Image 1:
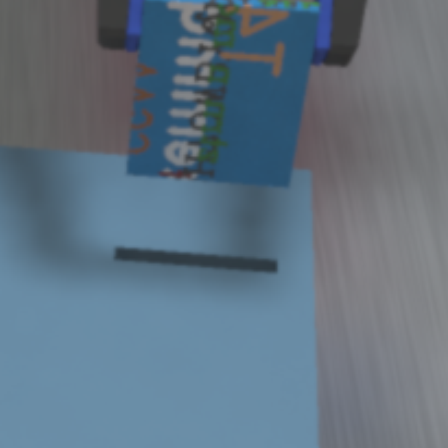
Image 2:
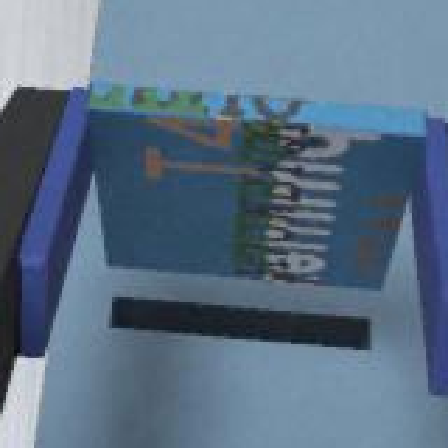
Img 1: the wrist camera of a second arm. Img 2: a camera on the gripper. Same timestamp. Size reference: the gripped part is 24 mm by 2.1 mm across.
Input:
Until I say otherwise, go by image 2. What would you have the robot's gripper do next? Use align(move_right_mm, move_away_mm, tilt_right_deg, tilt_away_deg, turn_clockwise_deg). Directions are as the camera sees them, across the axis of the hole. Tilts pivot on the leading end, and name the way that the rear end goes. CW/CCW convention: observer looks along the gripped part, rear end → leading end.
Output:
align(0.0, 0.4, 0, 0, 0)
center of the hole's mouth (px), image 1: [195, 259]
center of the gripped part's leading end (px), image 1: [207, 177]
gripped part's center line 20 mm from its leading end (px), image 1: [222, 69]
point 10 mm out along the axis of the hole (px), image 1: [202, 210]
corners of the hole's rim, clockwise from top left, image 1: [114, 246], [277, 259], [277, 273], [113, 259]
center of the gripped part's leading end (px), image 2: [244, 267]
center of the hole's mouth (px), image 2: [240, 323]
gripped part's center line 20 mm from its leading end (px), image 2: [251, 176]
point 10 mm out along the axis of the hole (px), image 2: [243, 287]
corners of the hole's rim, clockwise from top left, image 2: [113, 295], [371, 318], [370, 350], [109, 327]
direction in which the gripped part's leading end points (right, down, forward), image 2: [-0.02, 0.58, 0.81]
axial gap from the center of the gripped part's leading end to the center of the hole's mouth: 16.2 mm
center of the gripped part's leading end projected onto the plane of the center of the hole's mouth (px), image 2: [239, 326]
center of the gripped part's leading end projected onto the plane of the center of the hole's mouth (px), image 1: [196, 258]
